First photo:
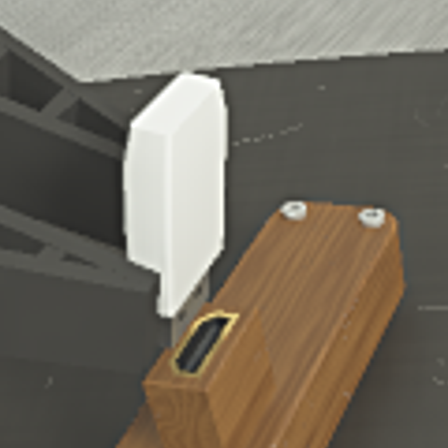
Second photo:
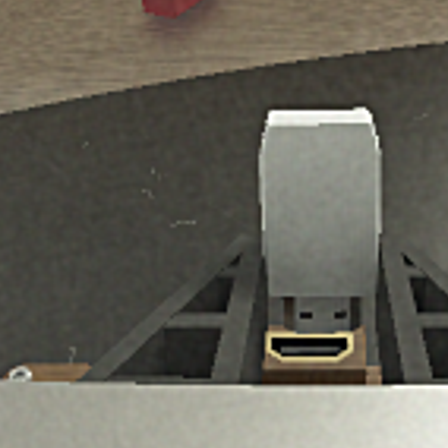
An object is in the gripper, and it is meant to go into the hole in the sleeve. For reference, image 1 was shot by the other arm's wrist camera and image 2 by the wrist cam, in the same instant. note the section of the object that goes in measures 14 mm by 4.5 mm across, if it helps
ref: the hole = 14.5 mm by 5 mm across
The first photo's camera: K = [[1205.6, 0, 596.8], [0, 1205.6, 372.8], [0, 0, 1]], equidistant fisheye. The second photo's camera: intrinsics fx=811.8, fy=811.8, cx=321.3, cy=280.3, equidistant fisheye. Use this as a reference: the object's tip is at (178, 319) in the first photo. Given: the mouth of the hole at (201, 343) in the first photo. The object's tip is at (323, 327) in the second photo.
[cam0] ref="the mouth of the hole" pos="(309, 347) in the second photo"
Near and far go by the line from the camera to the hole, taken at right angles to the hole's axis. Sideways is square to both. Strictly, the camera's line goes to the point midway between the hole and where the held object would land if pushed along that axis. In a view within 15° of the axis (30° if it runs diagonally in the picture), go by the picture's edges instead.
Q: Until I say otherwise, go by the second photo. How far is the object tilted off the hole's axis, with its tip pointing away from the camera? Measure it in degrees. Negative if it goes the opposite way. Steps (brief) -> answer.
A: Tip at (323, 327)
30 mm back along its center line: (320, 176)
If it were straight, that would be at (322, 197)
The difference has a component of 23.9 px away from the camera
At about 3.76 px/mm, that's 23.9 / 3.76 = 6.4 mm
Its upper end leans asin(6.4 / 30) = 12° that way, so its tip points towards the camera
Answer: -12
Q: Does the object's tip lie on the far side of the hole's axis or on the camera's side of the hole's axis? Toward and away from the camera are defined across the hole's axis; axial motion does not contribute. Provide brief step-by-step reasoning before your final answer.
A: The second photo: tip at (323, 327), hole at (309, 347)
The first photo: tip at (178, 319), hole at (201, 343)
Let g be the gap along the axis, d the offset away from the second photo's camera, and s the offset to the right in the second photo
s ≈ 2.6 mm
In the second photo it looks 3.5 mm out along the axis: 0.66 g + 0.75 d - 0.01 s = 3.5
In the first photo it looks 4.6 mm out along the axis: 0.8 g - 0.33 d - 0.5 s = 4.6
Solving: g = 6.8 mm, d = -1.3 mm
Answer: Camera's side
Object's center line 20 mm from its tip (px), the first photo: (176, 219)
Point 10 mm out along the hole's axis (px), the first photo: (188, 294)
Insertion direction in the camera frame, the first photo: [0.00, 0.75, 0.66]
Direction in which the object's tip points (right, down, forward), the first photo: [-0.21, 0.72, 0.67]
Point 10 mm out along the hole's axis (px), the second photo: (308, 310)
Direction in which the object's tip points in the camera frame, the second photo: [0.02, 0.85, 0.52]
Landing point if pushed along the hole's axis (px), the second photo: (323, 352)
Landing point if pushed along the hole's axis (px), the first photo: (187, 352)
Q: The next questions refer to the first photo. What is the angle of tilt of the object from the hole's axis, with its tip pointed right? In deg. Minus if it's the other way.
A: -10
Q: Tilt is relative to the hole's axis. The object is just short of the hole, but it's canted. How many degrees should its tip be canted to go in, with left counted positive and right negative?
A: -10°
